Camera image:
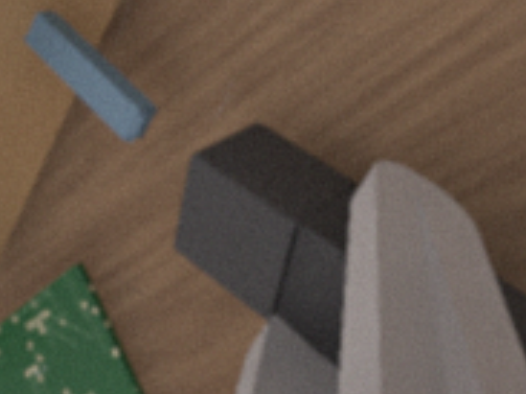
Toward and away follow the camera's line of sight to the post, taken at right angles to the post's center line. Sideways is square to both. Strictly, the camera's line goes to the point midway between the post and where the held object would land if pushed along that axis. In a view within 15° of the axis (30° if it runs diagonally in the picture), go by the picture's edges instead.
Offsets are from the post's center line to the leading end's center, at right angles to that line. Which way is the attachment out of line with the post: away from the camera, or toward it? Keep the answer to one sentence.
It is out of line away from the camera.
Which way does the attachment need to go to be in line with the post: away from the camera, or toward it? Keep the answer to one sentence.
It needs to go toward the camera.
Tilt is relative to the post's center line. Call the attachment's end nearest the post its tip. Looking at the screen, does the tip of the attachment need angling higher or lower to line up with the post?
Higher
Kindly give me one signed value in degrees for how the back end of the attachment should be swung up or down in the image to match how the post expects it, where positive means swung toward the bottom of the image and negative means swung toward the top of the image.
+8°
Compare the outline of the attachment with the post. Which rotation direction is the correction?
Clockwise
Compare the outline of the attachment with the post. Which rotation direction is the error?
Counterclockwise
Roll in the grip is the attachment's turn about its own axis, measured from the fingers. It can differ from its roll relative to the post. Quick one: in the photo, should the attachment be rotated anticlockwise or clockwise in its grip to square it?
It should be rotated clockwise in its grip.
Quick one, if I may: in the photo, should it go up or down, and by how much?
Down, 1.3 mm
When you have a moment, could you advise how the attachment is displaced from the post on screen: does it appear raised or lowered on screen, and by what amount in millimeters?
Raised, 1.3 mm
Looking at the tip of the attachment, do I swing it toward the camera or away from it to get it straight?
Toward
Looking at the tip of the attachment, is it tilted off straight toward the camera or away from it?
Away
